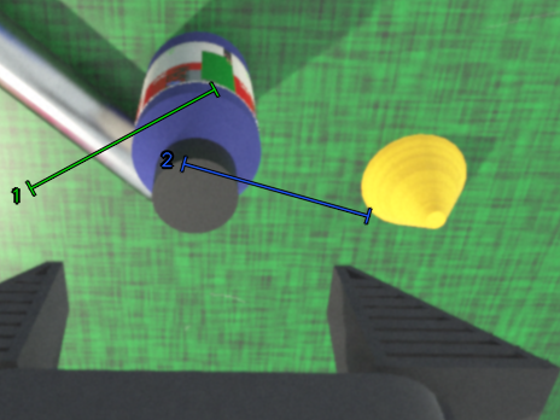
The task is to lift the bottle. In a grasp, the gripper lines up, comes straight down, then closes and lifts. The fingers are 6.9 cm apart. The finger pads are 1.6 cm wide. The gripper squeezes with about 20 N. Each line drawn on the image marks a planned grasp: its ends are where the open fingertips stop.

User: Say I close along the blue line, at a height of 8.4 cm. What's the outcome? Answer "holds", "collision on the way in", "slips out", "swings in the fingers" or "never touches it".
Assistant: collision on the way in
